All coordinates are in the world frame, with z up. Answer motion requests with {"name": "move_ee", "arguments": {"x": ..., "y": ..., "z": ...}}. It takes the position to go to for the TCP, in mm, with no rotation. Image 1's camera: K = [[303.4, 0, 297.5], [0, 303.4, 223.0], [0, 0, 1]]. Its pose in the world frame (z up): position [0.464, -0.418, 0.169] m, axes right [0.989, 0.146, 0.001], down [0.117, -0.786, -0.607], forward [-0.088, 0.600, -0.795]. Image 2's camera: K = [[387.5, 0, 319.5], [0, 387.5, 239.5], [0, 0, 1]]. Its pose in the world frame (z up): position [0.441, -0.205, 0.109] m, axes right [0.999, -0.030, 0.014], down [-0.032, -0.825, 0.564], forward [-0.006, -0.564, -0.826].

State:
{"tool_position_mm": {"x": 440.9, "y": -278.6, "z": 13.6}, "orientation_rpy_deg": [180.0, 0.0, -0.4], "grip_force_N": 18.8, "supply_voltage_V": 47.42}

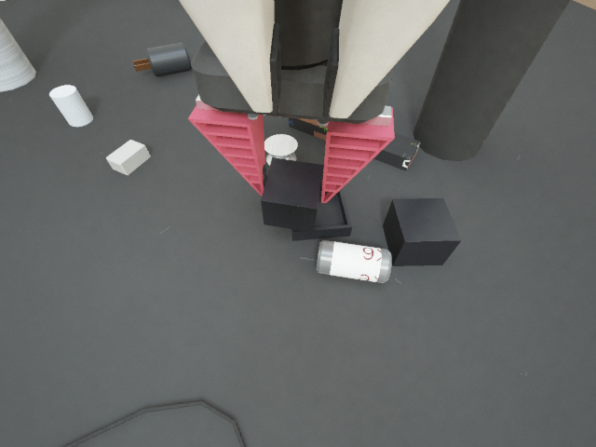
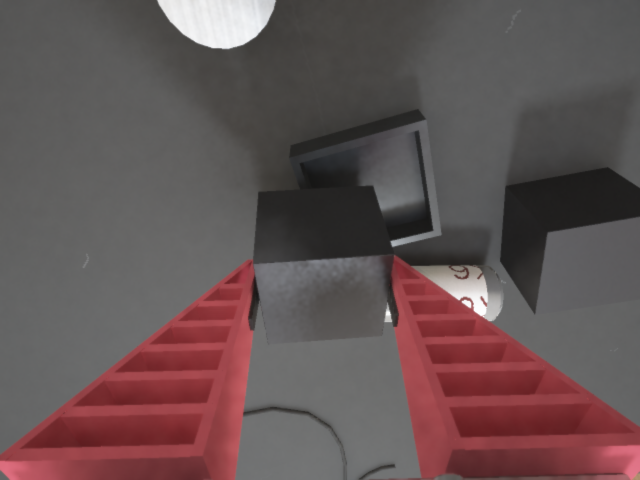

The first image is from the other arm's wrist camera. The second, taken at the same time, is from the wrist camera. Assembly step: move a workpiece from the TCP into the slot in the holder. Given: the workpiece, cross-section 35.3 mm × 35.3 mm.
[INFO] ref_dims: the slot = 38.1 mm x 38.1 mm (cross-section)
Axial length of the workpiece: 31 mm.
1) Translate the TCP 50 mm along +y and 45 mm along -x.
{"name": "move_ee", "arguments": {"x": 395.9, "y": -228.6, "z": 13.6}}

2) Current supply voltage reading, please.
47.42 V

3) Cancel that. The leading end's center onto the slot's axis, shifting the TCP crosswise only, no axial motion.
{"name": "move_ee", "arguments": {"x": 459.1, "y": -270.0, "z": 13.6}}
